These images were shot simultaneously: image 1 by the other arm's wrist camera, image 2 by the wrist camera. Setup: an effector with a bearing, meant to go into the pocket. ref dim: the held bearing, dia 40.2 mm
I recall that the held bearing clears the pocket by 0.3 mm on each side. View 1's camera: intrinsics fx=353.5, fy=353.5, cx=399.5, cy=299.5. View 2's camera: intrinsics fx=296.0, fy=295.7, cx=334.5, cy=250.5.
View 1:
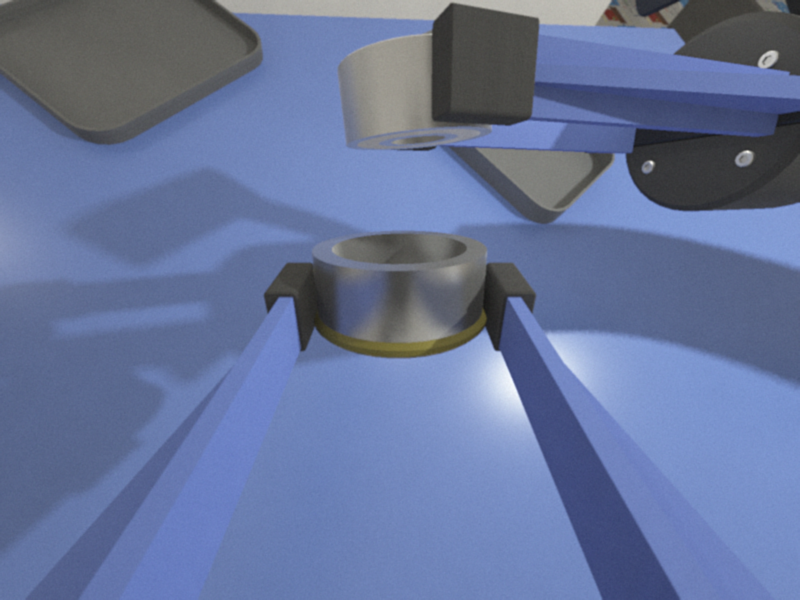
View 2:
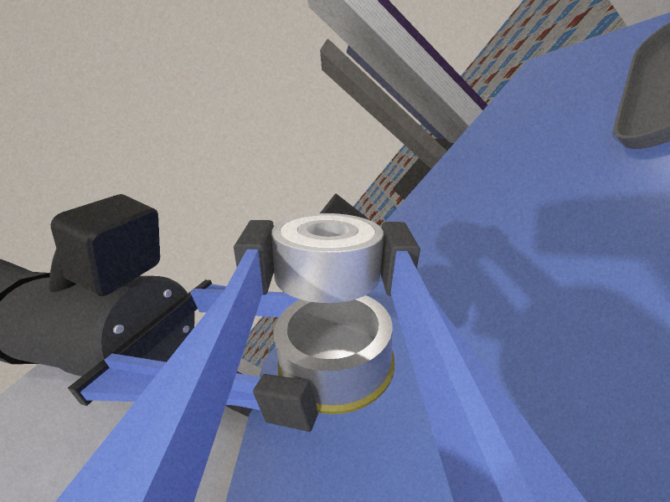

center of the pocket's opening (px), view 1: (399, 246)
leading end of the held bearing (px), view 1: (418, 140)
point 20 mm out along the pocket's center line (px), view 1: (398, 177)
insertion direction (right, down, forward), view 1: [0.01, 0.93, 0.37]
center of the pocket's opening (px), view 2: (332, 323)
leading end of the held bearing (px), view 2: (327, 273)
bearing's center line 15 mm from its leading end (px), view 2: (327, 237)
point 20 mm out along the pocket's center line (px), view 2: (329, 286)
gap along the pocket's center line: 29.6 mm
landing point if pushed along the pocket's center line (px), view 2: (332, 332)
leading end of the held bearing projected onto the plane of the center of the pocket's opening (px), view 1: (417, 244)
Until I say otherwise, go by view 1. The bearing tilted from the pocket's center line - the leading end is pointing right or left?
right
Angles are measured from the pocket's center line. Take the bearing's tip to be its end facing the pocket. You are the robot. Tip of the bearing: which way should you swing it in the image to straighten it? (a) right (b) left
b
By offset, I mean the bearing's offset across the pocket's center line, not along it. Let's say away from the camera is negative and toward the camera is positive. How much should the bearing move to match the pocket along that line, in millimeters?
+2.0 mm
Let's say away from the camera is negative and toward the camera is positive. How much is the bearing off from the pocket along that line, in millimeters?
-2.0 mm
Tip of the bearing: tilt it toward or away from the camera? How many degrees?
Away, 4°
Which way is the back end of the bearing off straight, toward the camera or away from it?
Away from the camera, by 4°.
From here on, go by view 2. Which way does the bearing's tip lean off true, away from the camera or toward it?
Toward
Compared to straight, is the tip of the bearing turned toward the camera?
Yes
